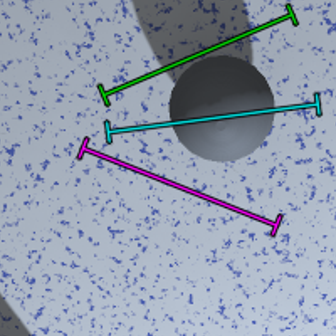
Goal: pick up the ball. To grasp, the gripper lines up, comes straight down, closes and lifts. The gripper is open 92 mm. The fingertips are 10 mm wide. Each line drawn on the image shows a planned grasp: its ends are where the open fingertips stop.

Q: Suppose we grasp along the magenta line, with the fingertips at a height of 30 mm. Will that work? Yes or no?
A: No
